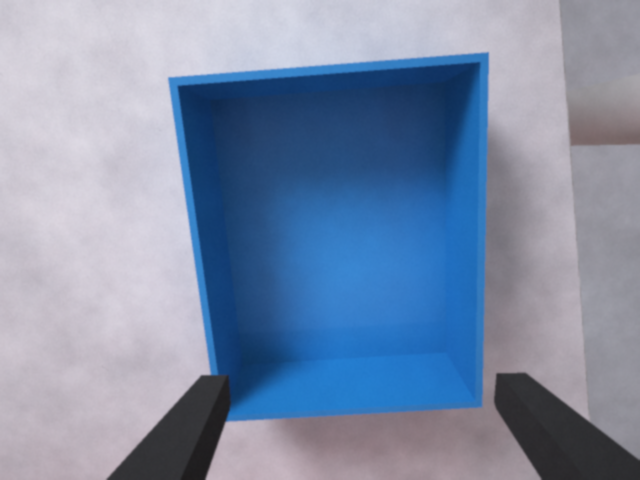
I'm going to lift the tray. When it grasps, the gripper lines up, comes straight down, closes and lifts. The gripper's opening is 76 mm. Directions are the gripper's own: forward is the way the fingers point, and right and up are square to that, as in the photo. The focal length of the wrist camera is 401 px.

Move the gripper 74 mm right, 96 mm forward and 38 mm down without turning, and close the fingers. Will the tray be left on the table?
Yes

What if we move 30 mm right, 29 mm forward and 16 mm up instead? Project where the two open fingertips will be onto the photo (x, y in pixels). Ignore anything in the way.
[330, 300] and [550, 298]

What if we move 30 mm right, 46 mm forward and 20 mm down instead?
[332, 366] and [518, 364]

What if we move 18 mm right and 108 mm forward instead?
[308, 275] and [446, 273]

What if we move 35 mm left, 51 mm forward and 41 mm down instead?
[182, 406] and [357, 405]
